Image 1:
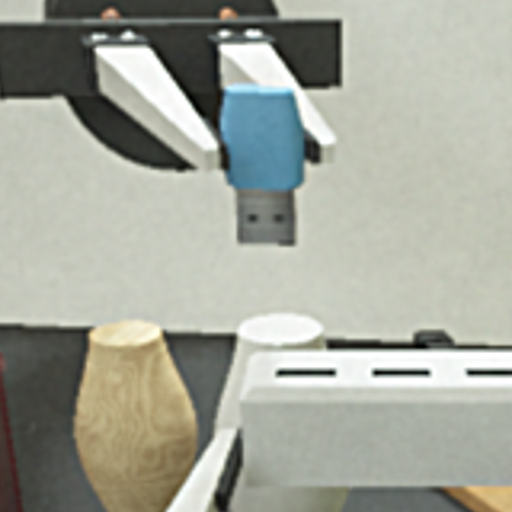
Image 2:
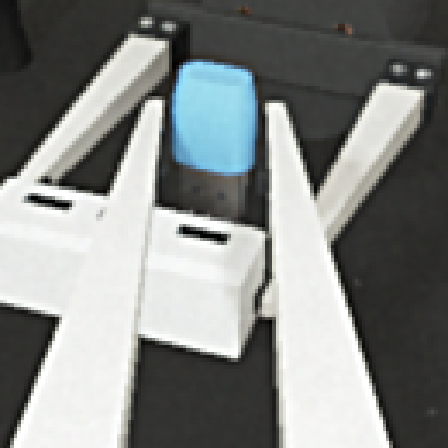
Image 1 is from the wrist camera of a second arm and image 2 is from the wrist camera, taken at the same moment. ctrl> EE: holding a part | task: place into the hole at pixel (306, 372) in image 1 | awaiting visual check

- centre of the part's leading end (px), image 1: (268, 242)
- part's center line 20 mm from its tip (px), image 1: (263, 143)
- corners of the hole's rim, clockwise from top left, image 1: (276, 367), (337, 367), (337, 377), (274, 377)
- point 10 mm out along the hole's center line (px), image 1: (305, 326)
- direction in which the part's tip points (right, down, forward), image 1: [-0.03, 0.87, 0.49]
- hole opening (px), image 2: (202, 234)
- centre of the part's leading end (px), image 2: (212, 211)
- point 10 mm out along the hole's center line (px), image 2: (203, 196)
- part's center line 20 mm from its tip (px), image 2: (214, 122)
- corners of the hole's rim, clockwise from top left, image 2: (180, 223), (232, 234), (225, 245), (173, 234)
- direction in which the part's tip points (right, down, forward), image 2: [-0.02, 0.88, 0.47]
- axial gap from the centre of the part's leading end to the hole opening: 20.5 mm
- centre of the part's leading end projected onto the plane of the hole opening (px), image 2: (210, 294)
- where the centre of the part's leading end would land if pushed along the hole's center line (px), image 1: (272, 334)
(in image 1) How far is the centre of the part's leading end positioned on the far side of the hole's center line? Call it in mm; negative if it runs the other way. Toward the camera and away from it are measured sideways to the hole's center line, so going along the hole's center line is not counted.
20.0
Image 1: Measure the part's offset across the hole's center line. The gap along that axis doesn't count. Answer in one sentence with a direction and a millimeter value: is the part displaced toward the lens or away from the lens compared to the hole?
It is displaced 20.0 mm away from the lens.
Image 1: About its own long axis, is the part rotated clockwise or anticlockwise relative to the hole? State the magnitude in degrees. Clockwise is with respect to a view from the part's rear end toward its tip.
clockwise, 2°
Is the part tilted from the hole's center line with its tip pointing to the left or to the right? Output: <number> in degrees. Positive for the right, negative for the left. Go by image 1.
0
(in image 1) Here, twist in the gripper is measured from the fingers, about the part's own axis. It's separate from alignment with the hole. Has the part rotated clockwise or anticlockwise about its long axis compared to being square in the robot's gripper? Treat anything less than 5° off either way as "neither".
clockwise
